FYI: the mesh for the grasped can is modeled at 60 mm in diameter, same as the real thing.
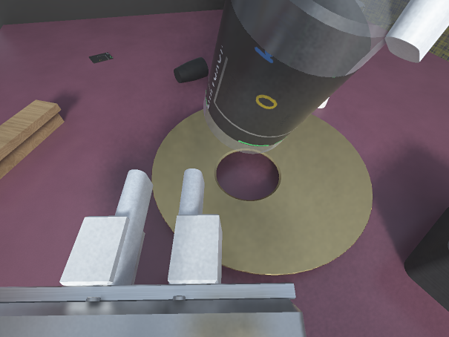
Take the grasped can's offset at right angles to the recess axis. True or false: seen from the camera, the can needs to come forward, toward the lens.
False
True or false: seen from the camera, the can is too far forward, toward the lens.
True
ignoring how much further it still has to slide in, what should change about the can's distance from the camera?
make it farther
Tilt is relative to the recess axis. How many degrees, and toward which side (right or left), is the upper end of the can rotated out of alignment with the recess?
15° to the right
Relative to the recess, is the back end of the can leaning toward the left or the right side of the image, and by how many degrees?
Toward the right side, 15 degrees
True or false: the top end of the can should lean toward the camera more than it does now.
False
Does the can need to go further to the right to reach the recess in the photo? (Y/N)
Y
